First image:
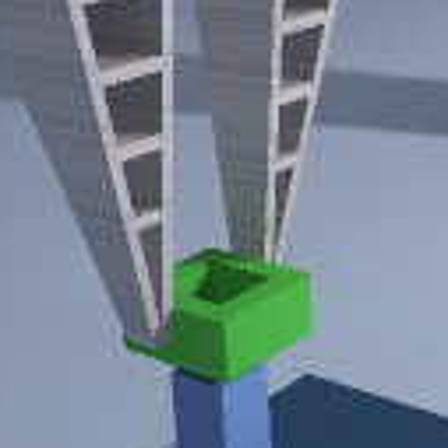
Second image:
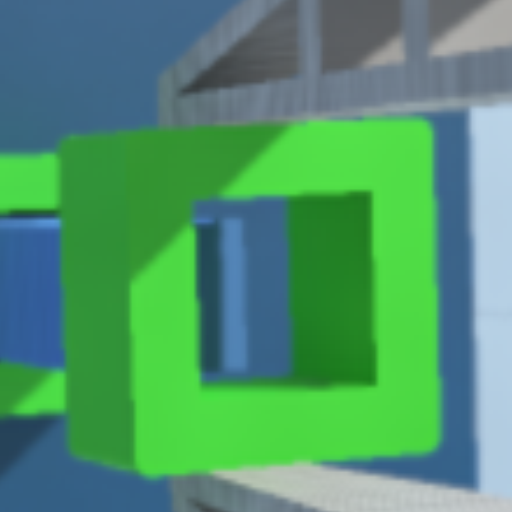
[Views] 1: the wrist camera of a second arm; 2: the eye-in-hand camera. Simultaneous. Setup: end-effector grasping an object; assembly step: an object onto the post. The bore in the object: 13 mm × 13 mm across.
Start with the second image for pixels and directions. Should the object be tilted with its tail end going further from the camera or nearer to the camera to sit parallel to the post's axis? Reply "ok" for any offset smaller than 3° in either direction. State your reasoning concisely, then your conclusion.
If it were straight, the object would be seen about 29° from end-on
It's seen about 29° from end-on
Its tail end leans 29 - 29 = 0°
Answer: ok

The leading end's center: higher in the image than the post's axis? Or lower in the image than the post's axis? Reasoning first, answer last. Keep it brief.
Leading end at (206, 289), post at (175, 298)
Gap along the axis ≈ 4.5 mm
Pushed straight on, it lands at (175, 287)
Its miss has a component of 11.0 px toward the top of the picture
Scale that way ≈ 13.78 px/mm
Offset = 11.0 / 13.78 = 0.8 mm
Answer: higher
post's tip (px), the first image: (218, 366)
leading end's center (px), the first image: (219, 340)
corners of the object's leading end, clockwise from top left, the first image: (122, 349), (213, 301), (315, 331), (226, 384)
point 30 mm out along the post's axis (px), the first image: (205, 194)
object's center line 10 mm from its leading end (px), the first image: (215, 284)
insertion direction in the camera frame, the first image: [0.04, 0.94, 0.34]
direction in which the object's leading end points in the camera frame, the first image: [0.04, 0.94, 0.34]
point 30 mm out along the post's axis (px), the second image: (427, 319)
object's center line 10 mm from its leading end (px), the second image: (283, 294)
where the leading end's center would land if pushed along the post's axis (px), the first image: (221, 364)
